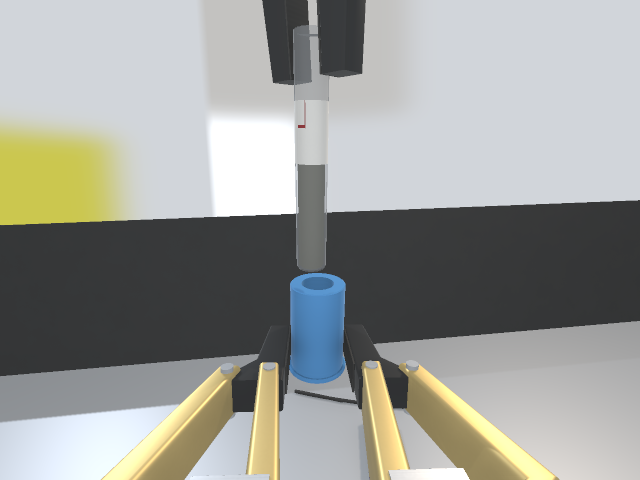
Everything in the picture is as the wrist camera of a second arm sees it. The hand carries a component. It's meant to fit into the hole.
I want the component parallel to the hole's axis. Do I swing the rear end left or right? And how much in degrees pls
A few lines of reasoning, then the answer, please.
Tip at (311, 266)
50 mm back along its center line: (311, 151)
If it were straight, that would be at (312, 151)
The difference has a component of 0.4 px left
At about 2.48 px/mm, that's 0.4 / 2.48 = 0.2 mm
Its rear end leans asin(0.2 / 50) = 0° that way
Answer: 0 degrees

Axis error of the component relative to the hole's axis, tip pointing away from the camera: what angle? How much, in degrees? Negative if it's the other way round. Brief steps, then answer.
If it were straight, the component would be seen about 69° from end-on
It's seen about 66° from end-on
Its rear end leans 69 - 66 = 3° closer to the camera, so its tip points farther from the camera
Answer: 3
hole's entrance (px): (317, 283)
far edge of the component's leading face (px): (311, 261)
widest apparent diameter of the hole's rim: 32 px
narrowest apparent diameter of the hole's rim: 13 px
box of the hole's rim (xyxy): [301, 276, 334, 289]
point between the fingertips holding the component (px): (315, 78)
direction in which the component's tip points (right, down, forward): [-0.01, 0.94, 0.33]
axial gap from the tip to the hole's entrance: 8.6 mm
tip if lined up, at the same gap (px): (318, 265)
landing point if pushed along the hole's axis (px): (311, 283)
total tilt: 4 degrees
